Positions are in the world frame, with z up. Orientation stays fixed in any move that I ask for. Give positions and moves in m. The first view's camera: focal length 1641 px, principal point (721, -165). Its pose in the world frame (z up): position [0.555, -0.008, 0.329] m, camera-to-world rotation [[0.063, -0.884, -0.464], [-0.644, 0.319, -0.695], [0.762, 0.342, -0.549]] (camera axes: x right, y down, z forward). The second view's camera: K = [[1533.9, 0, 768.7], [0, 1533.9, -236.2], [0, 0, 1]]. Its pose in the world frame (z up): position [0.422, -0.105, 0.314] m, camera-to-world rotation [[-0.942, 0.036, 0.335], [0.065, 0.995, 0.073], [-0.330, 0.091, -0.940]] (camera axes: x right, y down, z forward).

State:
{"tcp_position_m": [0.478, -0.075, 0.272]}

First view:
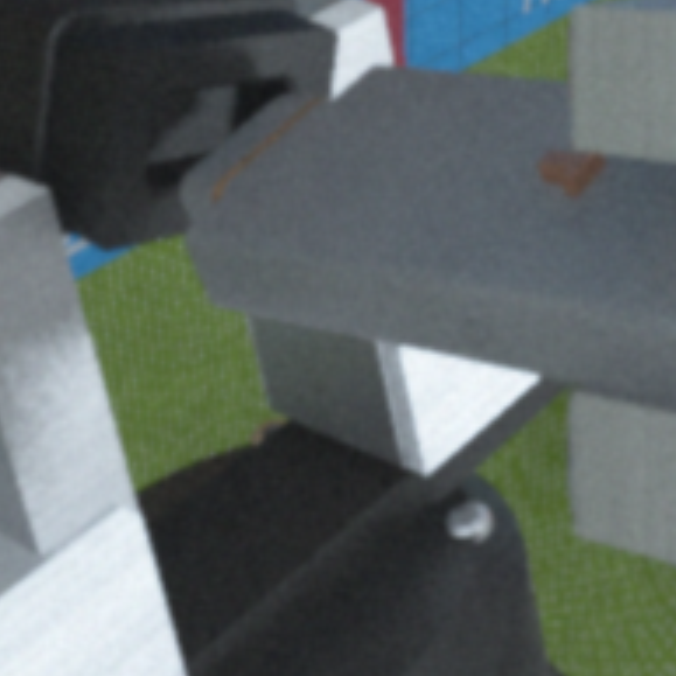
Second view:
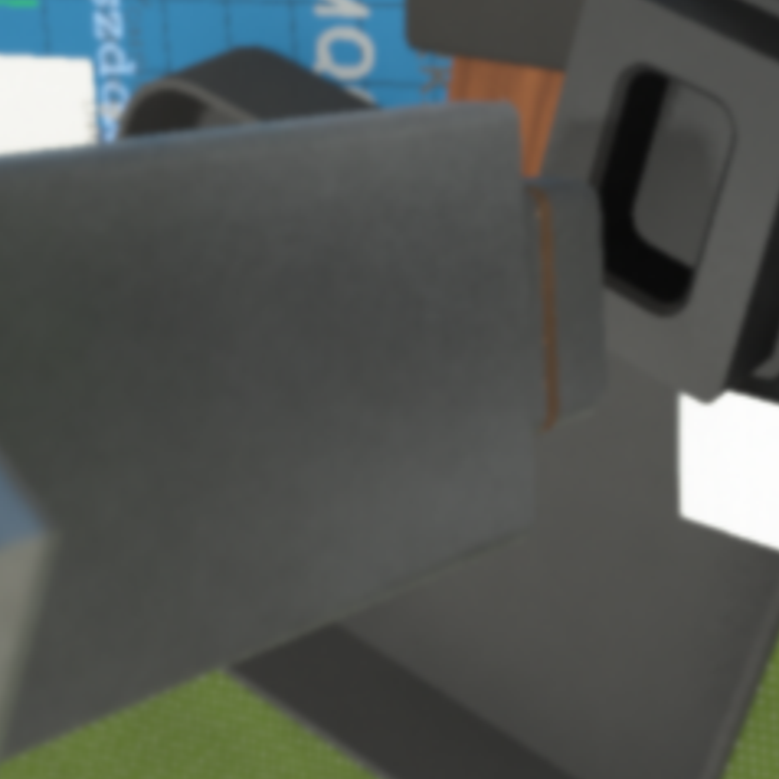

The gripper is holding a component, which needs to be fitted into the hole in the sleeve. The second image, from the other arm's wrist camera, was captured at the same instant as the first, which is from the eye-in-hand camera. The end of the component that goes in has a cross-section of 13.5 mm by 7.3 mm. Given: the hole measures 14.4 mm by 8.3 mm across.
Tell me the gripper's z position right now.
0.272 m

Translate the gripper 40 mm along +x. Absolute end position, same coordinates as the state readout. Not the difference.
[0.518, -0.075, 0.272]

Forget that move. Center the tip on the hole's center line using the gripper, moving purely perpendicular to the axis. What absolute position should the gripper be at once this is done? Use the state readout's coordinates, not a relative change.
[0.477, -0.079, 0.272]
